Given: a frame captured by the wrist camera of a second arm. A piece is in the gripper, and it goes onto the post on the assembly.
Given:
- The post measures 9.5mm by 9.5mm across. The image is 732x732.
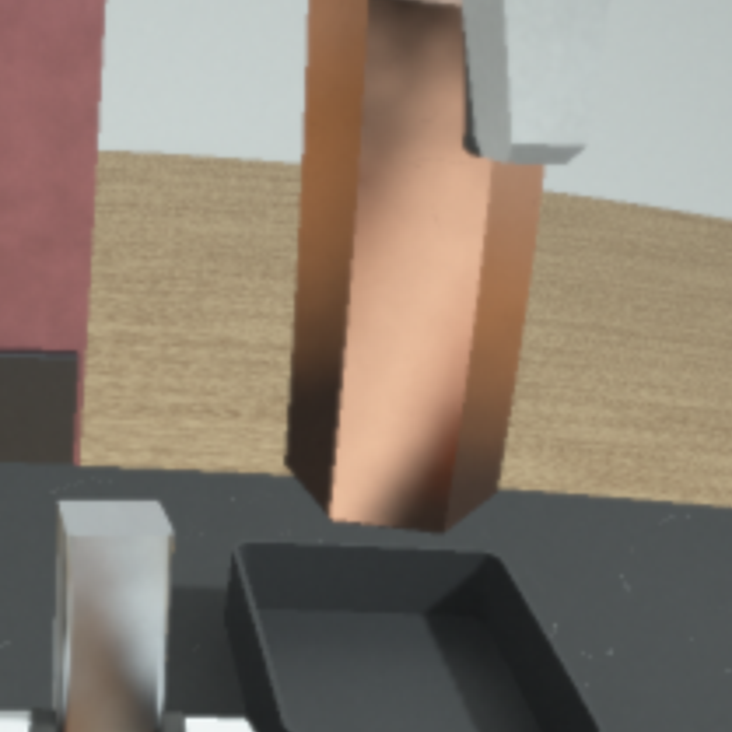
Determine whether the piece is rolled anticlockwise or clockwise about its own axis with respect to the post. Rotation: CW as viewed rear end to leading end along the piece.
clockwise
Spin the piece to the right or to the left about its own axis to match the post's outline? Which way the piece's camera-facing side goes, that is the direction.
right
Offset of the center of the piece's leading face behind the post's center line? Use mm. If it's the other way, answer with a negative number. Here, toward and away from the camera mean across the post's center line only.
8
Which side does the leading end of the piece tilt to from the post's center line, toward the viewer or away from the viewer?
away
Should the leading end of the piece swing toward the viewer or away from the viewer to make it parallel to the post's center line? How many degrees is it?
toward, 12°
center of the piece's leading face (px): (390, 480)
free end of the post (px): (114, 516)
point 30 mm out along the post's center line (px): (126, 183)
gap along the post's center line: 3 mm
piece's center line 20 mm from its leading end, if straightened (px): (411, 271)
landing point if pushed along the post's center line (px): (387, 512)
